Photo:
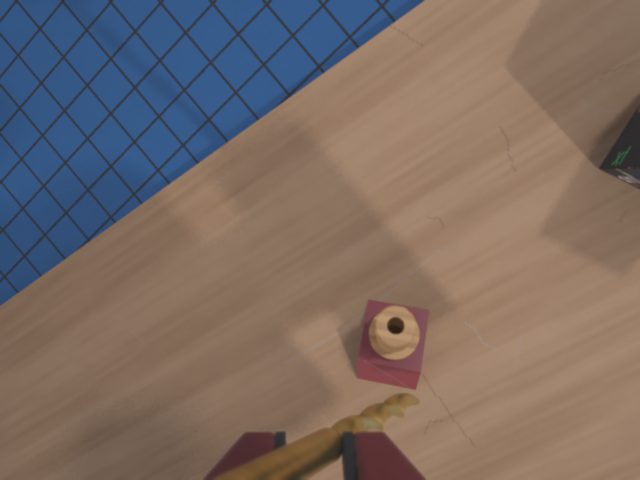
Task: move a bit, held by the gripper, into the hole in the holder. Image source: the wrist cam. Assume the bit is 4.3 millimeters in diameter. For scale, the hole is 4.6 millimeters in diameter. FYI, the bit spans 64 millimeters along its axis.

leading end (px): [408, 400]
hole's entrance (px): [395, 325]
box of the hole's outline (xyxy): [386, 316, 404, 334]
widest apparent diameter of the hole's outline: 18 px
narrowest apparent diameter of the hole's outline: 17 px
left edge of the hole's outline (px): [386, 325]
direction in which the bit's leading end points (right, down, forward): [0.45, 0.12, 0.89]
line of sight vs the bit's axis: 19 deg
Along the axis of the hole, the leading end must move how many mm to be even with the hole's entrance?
Hard to tell when looking along the axis: roughly 21 to 36 mm. A look from the side would help.
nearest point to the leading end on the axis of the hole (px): [399, 305]
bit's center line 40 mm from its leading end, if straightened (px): [427, 403]
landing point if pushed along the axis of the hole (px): [402, 399]
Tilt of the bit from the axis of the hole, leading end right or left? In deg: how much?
right, 20 deg
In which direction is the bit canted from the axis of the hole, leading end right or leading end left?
right
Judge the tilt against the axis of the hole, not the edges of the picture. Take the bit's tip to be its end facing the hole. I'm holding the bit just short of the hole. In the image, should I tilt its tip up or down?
Down
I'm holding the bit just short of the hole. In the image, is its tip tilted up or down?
Up
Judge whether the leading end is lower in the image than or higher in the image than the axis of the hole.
lower
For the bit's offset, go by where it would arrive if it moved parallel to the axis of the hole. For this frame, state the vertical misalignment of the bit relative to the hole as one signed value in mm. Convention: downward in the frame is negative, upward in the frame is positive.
-18.5 mm
